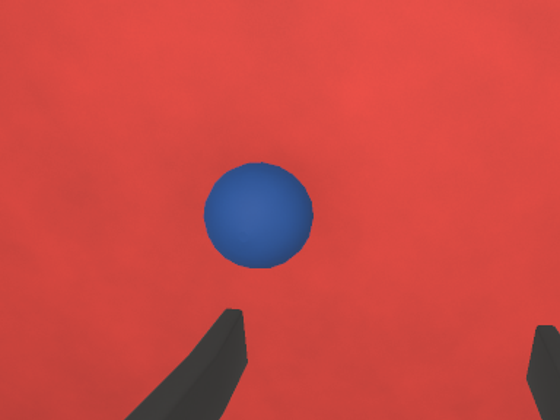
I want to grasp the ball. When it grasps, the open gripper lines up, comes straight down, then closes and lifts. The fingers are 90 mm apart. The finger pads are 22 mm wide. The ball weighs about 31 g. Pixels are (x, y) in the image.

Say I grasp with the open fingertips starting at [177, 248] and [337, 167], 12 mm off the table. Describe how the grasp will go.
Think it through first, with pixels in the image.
Way in: clear.
The fingers overlap it by 35 mm from their tips.
Width at the pads: 46 mm
Once gripped, the pads press on it head-on.
Weight: about 31 g
Center of mass: [260, 215], 2 mm horizontally from the middle of where it's gripped
The pads can hold that.
Answer: It's held firmly, and lifts cleanly.
